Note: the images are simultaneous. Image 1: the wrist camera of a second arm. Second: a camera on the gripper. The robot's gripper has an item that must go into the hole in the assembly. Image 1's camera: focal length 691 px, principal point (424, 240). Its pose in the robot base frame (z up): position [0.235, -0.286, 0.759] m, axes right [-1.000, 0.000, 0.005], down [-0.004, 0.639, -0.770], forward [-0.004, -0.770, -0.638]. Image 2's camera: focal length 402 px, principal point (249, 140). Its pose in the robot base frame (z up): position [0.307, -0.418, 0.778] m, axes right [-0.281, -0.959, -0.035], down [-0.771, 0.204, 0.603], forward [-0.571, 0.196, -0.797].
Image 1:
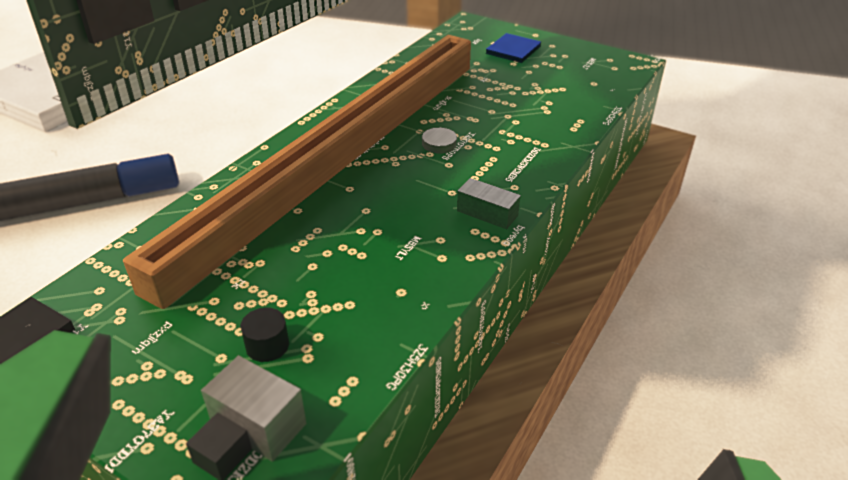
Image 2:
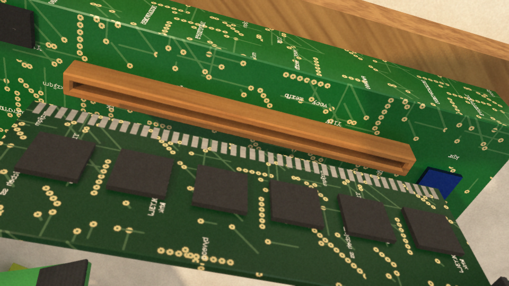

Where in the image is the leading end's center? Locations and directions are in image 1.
(294, 24)
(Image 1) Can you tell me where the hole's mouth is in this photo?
(336, 124)
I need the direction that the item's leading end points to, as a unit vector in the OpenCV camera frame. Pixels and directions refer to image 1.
[-0.01, 0.79, 0.61]
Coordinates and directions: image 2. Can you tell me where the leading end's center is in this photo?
(251, 150)
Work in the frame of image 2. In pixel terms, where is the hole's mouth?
(247, 129)
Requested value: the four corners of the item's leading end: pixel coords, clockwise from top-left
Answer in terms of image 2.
(45, 102), (429, 186), (426, 191), (45, 109)
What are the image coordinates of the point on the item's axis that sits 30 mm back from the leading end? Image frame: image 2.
(252, 271)
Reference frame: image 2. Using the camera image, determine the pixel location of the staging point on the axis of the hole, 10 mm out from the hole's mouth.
(245, 153)
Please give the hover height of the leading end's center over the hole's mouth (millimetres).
17.5 mm
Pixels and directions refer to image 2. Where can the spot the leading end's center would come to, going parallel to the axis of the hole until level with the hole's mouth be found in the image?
(253, 106)
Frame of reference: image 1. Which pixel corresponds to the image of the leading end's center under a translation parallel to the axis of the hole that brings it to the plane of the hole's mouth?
(305, 114)
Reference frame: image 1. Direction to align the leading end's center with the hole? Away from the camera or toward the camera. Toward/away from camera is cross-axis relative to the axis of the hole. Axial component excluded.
toward
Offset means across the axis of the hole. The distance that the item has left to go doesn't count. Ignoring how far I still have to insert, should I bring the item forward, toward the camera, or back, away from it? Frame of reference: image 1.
I should bring it forward.
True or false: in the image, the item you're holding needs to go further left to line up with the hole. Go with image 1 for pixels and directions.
False
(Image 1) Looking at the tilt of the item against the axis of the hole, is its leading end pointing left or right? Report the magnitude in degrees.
0°
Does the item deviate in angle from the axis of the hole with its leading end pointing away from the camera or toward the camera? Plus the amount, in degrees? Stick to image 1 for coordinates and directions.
toward, 2°
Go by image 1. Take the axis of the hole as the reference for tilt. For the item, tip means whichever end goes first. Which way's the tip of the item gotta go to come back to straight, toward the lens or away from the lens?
Away
